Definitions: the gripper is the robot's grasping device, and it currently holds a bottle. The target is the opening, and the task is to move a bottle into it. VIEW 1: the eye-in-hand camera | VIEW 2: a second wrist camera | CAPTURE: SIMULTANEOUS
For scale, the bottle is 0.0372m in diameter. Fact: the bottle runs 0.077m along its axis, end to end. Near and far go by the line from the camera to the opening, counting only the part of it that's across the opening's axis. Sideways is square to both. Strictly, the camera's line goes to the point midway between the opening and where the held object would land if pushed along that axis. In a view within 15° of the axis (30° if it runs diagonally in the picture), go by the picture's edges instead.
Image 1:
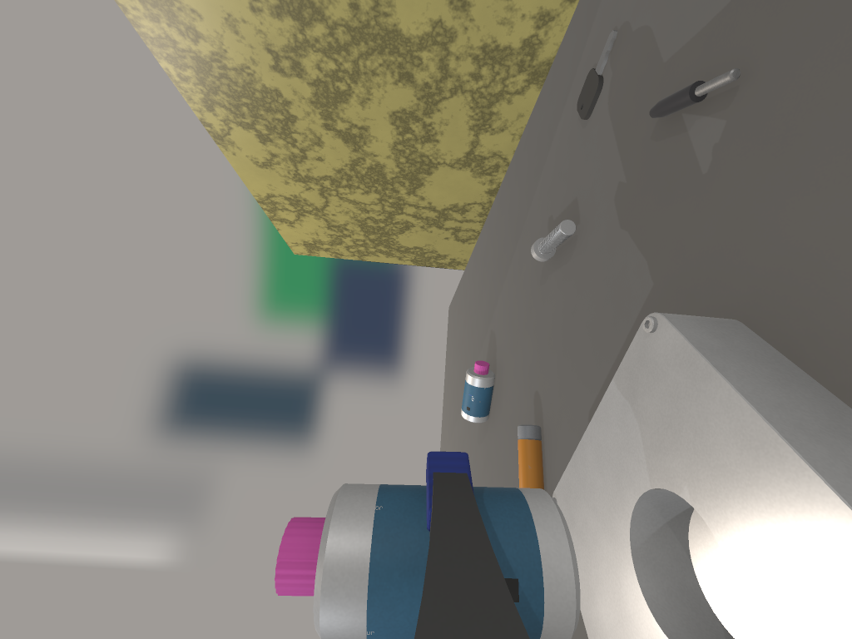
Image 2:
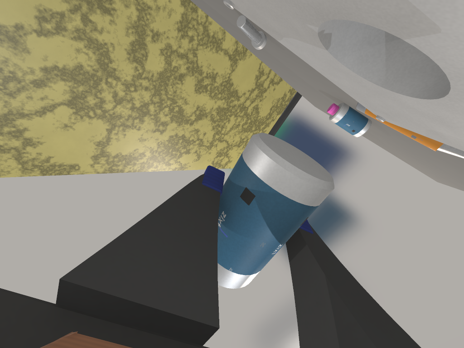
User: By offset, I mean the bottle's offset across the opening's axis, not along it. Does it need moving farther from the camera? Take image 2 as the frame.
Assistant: Yes.
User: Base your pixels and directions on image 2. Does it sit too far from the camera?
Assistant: No.
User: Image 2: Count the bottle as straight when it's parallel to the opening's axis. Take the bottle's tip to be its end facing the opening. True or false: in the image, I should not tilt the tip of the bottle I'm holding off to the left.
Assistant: True
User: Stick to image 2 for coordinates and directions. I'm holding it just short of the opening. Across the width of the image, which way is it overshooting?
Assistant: To the left.
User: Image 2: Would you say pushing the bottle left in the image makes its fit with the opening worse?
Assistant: Yes
